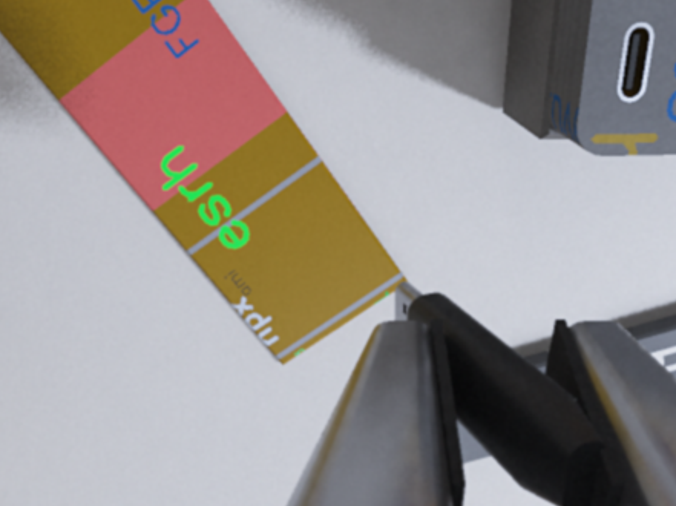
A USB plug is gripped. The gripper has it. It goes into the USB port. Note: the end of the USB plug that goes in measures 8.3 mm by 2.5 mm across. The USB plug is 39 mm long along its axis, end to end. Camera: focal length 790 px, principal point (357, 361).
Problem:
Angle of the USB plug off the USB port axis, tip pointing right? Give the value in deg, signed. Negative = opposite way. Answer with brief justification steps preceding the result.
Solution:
Tip at (402, 310)
30 mm back along its center line: (527, 425)
If it were straight, that would be at (444, 435)
The difference has a component of 85.9 px right
At about 10.12 px/mm, that's 85.9 / 10.12 = 8.5 mm
Its rear end leans asin(8.5 / 30) = 16° that way, so its tip points left
Final answer: -16
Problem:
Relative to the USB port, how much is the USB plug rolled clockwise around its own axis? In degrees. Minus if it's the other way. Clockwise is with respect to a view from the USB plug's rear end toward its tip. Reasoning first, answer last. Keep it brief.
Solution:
Across its tip, its midline runs from (393, 312) to (411, 309)
Matched to the USB port, that would run from (393, 312) to (411, 309)
So it's rolled about 0°
Final answer: 0
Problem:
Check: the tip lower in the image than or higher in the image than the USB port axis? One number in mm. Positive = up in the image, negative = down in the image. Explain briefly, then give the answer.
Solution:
Tip at (402, 310), USB port at (635, 63)
Gap along the axis ≈ 10.5 mm
Pushed straight in, it lands at (392, 280)
Its miss has a component of 213.2 px down in the image
Scale that way ≈ 7.42 px/mm
Offset = 213.2 / 7.42 = 28.7 mm
Final answer: -28.7
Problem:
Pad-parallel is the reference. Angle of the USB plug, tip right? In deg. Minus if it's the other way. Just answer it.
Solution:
-21
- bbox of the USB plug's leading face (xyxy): [393, 280, 412, 339]
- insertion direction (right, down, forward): [-0.09, -0.46, 0.88]
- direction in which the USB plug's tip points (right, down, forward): [-0.36, -0.43, 0.83]
